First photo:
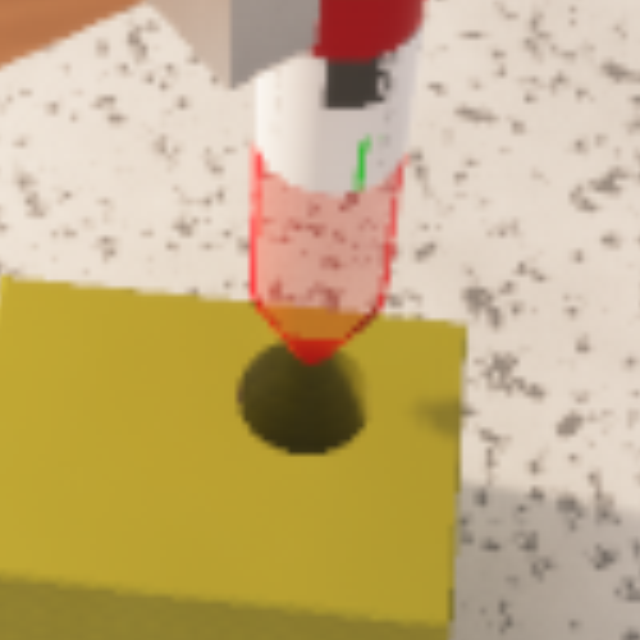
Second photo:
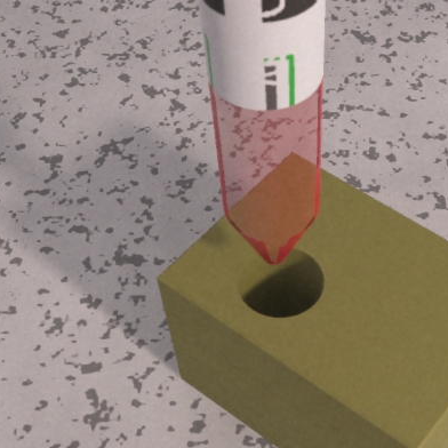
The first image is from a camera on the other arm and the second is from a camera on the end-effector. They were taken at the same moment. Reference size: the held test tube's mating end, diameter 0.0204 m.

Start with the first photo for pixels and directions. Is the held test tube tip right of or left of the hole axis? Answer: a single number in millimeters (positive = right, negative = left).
0.5
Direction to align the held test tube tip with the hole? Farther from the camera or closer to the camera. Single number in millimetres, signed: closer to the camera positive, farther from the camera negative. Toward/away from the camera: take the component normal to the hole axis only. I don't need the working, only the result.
1.5
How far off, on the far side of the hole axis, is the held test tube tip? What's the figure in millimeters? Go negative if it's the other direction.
1.5
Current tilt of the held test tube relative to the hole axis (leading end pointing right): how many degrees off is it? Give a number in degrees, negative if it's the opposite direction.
0
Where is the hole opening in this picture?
(304, 396)
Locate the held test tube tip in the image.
(312, 349)
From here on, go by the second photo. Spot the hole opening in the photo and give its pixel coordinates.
(280, 281)
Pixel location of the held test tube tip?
(274, 255)
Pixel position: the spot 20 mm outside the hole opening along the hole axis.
(278, 228)
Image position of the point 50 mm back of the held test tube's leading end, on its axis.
(266, 85)
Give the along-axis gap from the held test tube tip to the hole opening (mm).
11.3 mm
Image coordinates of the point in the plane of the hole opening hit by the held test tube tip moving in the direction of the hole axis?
(275, 284)
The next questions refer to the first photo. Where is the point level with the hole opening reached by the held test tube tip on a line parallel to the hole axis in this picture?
(308, 388)
